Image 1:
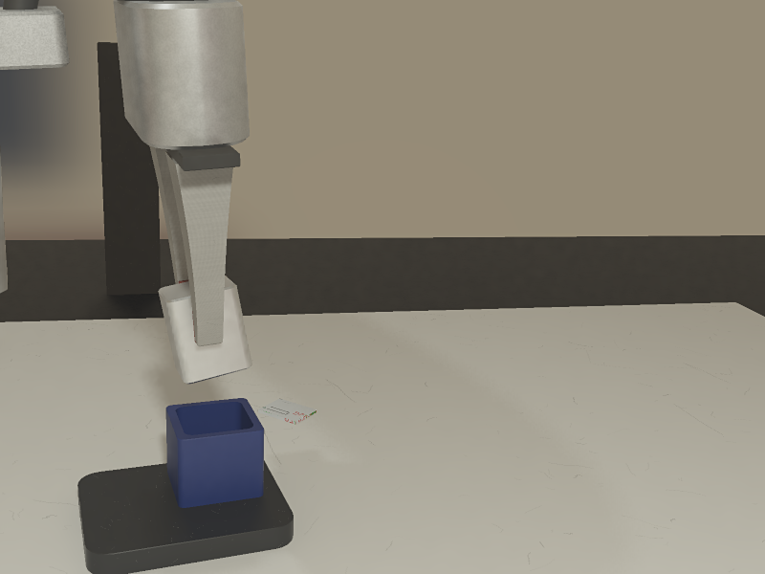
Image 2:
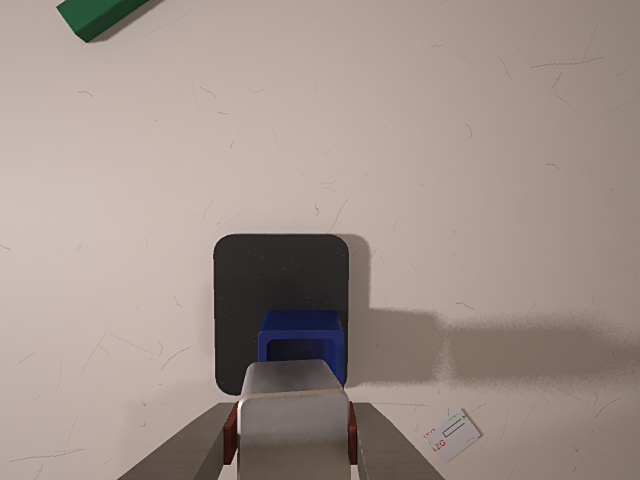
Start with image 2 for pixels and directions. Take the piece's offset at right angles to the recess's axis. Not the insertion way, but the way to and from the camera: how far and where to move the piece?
1.0 mm farther from the camera
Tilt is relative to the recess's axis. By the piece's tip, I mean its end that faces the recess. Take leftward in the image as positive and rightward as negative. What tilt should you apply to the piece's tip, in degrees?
-5°
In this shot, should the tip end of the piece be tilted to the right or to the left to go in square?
It should be tilted to the right.
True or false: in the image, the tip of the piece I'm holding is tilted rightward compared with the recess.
False
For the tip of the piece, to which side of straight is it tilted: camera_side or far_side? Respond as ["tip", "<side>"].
["tip", "far_side"]
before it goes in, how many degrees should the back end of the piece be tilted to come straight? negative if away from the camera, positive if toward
-10°
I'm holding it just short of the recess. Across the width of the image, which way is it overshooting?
To the left.
